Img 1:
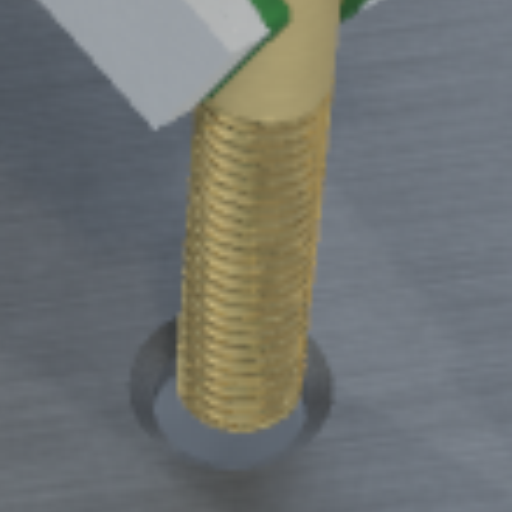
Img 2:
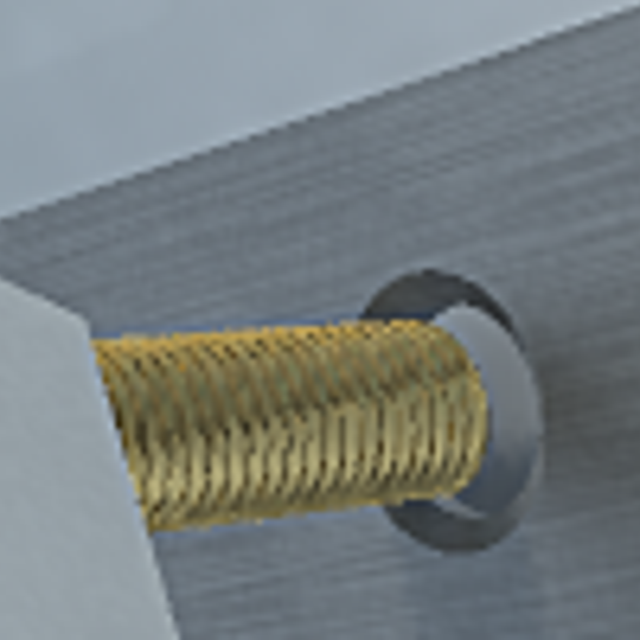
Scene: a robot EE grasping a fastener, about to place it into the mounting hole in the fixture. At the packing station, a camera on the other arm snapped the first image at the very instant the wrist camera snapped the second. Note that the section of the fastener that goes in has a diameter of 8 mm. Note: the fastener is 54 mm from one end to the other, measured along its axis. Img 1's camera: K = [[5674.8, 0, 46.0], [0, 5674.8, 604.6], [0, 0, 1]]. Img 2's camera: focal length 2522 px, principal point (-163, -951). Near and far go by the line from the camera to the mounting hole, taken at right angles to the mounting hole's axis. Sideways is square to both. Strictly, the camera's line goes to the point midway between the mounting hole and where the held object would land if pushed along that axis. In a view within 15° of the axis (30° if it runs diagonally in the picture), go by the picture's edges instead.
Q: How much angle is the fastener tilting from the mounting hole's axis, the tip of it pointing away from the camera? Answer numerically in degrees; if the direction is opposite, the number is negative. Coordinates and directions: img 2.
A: -1
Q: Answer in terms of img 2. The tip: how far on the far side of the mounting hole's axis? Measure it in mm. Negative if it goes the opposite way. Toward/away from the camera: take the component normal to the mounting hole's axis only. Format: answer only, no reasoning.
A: 0.5
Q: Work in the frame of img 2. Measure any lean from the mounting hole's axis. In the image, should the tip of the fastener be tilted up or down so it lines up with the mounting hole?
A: down
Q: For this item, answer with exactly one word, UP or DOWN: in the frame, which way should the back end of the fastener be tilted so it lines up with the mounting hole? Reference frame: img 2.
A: UP
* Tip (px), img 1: (238, 385)
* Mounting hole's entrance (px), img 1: (231, 386)
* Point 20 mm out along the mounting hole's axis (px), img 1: (241, 184)
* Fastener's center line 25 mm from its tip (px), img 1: (262, 115)
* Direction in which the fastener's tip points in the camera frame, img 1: [-0.03, 0.59, 0.81]
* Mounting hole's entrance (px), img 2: (441, 408)
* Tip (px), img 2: (429, 406)
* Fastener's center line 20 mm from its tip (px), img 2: (143, 433)
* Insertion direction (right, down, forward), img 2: [0.77, 0.29, 0.57]
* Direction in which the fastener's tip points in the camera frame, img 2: [0.78, 0.25, 0.57]
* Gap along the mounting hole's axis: 0.3 mm
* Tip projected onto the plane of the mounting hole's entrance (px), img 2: (433, 406)
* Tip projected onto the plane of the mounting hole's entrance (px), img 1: (238, 388)
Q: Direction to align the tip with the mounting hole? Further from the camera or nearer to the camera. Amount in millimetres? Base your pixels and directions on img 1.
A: Further, 0.1 mm
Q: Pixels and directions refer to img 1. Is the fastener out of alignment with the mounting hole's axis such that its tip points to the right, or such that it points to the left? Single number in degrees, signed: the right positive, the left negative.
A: -1
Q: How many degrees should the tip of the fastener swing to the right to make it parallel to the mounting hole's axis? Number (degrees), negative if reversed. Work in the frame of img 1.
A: 1
